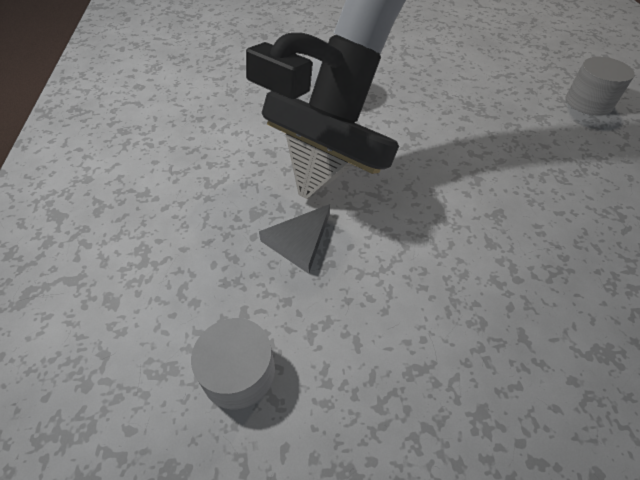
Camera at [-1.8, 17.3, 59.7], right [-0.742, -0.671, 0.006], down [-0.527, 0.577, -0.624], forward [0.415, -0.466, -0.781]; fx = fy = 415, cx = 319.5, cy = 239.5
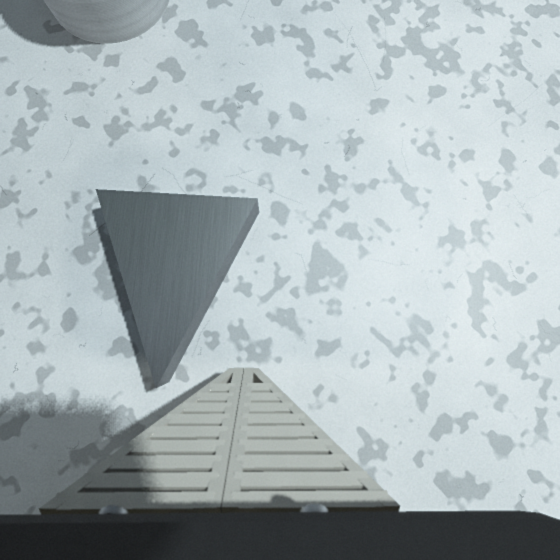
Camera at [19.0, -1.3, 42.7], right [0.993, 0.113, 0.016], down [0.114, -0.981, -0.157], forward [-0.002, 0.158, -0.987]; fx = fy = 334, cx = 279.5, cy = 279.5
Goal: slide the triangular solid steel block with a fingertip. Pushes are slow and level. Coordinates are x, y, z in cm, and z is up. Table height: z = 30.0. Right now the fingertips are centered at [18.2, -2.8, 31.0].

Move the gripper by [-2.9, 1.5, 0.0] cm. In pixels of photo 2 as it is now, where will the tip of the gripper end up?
[166, 320]

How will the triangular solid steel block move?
It slides, and turns clockwise by about 20° (seen from above).
